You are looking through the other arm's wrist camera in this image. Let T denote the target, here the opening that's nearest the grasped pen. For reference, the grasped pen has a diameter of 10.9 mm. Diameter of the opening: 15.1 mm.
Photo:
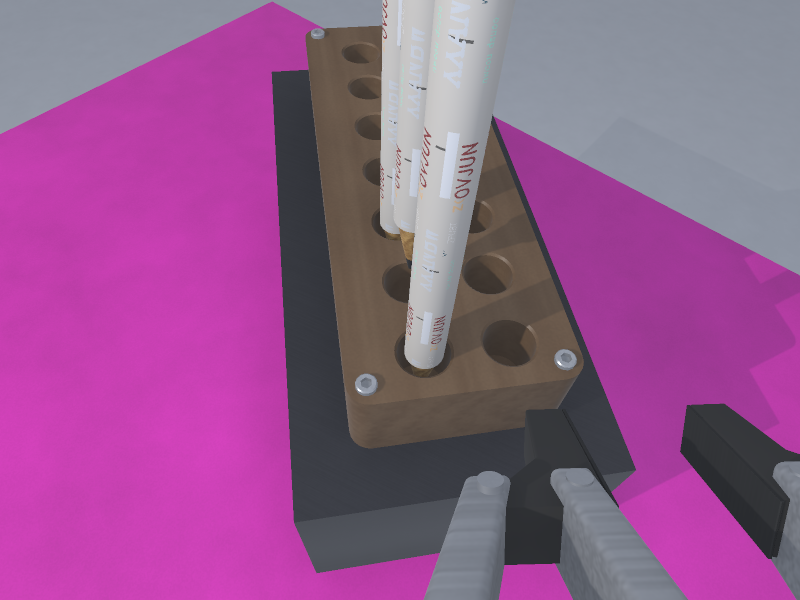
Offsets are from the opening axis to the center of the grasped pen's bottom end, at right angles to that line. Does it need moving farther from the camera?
No.
